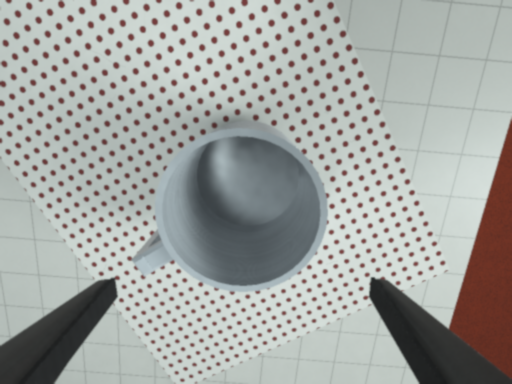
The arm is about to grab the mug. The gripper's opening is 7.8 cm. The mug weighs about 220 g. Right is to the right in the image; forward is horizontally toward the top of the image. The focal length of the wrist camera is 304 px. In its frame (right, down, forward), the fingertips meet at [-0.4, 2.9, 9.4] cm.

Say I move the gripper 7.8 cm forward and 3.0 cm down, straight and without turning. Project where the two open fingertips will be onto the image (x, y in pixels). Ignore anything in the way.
[127, 33] and [360, 30]

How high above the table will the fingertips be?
10.9 cm

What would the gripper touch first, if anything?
Nothing
